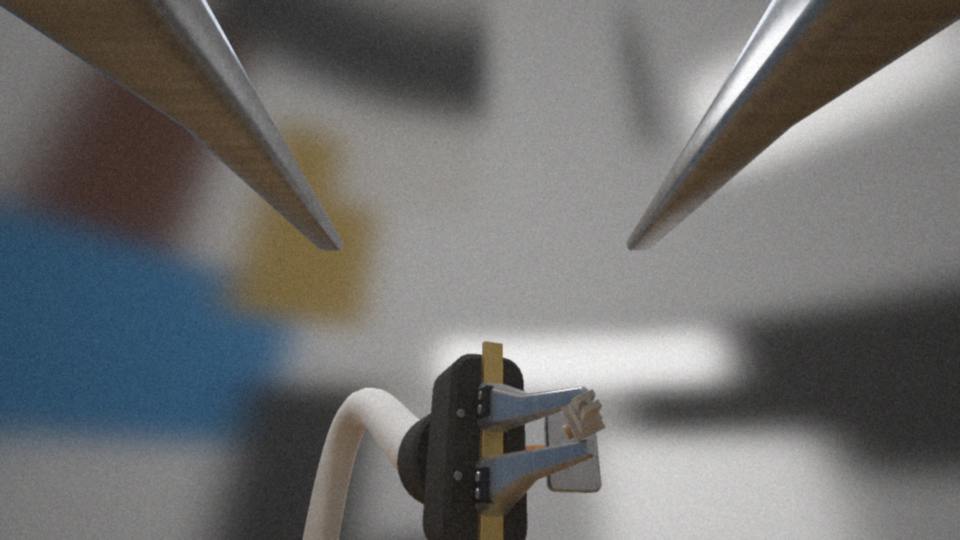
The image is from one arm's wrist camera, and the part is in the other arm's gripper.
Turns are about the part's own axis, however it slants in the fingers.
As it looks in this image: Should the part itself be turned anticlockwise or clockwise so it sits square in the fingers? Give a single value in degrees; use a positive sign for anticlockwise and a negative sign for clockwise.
-25
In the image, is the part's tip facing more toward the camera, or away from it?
Toward
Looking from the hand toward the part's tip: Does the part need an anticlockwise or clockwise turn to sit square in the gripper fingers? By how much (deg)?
Anticlockwise, 25 degrees
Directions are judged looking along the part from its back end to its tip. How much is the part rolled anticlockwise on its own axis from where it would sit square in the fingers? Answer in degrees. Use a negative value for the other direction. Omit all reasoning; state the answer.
-25
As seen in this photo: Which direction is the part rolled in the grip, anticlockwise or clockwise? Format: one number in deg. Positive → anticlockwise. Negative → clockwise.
25
